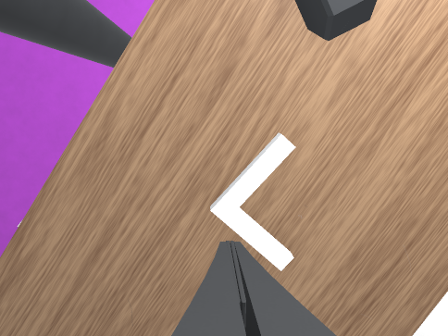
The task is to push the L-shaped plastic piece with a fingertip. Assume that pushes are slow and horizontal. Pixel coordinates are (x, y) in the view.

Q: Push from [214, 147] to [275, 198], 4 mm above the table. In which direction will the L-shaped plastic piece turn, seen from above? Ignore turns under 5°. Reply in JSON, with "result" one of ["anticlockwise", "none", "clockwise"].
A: {"result": "clockwise"}
